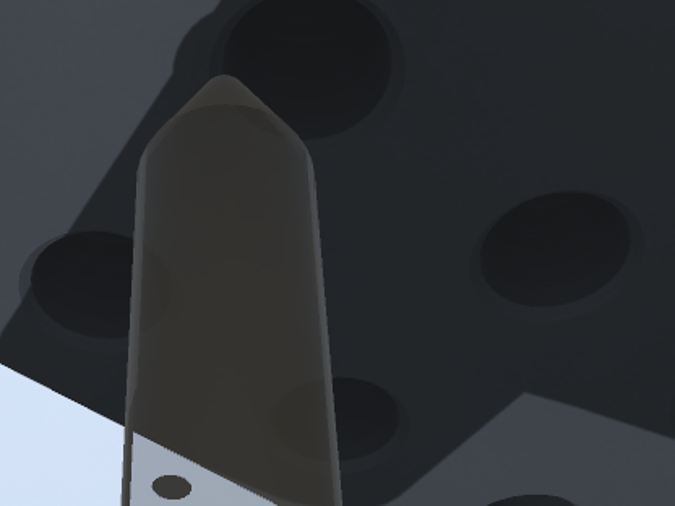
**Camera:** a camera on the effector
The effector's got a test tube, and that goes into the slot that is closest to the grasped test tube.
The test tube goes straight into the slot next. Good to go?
No. Swing the test tube's back end 2.2° left and 3.4° away from the camera, pivoting on its tip. Move the test tube 8.0 mm right. Then slide it straight in.
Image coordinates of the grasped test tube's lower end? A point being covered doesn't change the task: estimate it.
(224, 94)
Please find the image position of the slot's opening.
(306, 76)
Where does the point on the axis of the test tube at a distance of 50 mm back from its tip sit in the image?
(230, 478)
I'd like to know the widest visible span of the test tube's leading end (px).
41 px
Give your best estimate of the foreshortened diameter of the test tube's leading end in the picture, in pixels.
38 px
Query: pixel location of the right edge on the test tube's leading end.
(244, 93)
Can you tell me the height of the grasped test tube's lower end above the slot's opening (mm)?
2.9 mm
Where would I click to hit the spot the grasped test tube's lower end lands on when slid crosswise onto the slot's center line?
(307, 94)
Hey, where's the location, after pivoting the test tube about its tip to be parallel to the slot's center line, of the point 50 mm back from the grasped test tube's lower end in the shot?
(206, 504)
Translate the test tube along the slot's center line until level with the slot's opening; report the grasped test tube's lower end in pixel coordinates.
(225, 75)
